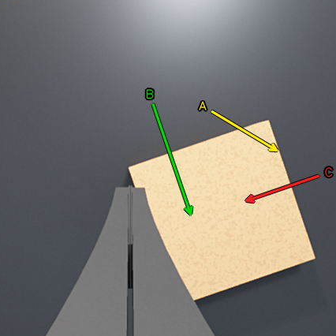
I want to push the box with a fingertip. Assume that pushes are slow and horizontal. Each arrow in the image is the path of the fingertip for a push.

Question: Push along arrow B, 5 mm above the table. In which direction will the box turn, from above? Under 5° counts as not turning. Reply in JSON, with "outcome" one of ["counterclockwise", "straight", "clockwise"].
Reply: {"outcome": "counterclockwise"}
